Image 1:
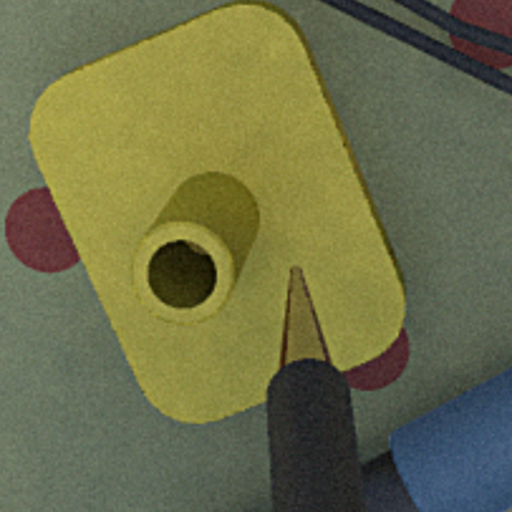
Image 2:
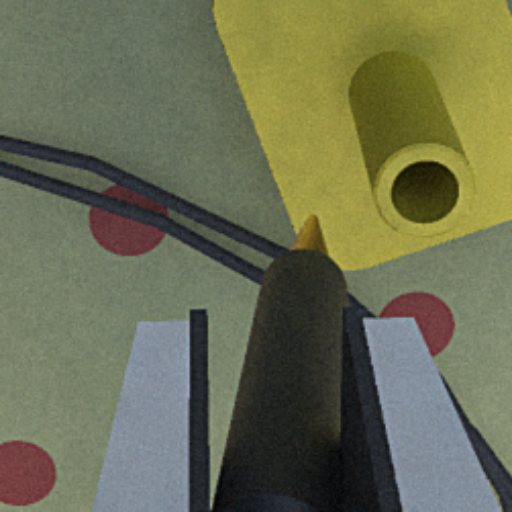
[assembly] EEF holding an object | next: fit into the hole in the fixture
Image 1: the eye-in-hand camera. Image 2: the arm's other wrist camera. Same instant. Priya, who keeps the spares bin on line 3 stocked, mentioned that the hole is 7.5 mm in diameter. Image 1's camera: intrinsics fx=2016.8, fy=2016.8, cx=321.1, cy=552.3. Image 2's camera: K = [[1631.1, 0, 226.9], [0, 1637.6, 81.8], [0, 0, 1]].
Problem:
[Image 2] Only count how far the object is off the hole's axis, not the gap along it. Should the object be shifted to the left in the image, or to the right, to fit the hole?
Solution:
It should be shifted to the right.
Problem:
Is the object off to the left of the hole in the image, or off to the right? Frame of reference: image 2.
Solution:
It's off to the left.
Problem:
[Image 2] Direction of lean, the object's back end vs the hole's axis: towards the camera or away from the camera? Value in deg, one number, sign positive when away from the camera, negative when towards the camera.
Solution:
-12.6
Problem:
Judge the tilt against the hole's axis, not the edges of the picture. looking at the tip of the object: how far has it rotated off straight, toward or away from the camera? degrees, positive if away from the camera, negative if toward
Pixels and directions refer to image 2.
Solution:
+12.6°
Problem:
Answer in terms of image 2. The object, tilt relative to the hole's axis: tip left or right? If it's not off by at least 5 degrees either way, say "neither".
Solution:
neither
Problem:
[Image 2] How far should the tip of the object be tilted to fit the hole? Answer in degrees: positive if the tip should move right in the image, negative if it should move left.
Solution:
-2.6°
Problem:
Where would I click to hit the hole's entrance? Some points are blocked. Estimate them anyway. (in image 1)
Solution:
(182, 274)
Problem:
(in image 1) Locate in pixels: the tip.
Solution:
(296, 270)
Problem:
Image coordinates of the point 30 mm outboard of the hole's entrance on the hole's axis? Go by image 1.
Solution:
(142, 346)
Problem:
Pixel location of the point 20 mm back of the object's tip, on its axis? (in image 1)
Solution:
(304, 356)
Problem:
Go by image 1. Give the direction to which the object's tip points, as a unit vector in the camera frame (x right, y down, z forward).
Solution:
[-0.05, -0.53, 0.85]
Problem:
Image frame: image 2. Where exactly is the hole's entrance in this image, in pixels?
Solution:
(425, 192)
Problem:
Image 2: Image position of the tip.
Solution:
(312, 219)
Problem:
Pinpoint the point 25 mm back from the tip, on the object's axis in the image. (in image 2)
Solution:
(305, 281)
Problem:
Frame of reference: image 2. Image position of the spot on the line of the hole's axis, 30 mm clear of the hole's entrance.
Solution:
(468, 324)
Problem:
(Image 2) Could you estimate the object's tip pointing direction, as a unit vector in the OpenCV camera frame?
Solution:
[0.08, -0.14, 0.99]
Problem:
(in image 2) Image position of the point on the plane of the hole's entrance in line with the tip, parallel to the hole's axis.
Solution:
(309, 201)
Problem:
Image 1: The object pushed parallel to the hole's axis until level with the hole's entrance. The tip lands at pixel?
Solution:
(299, 261)
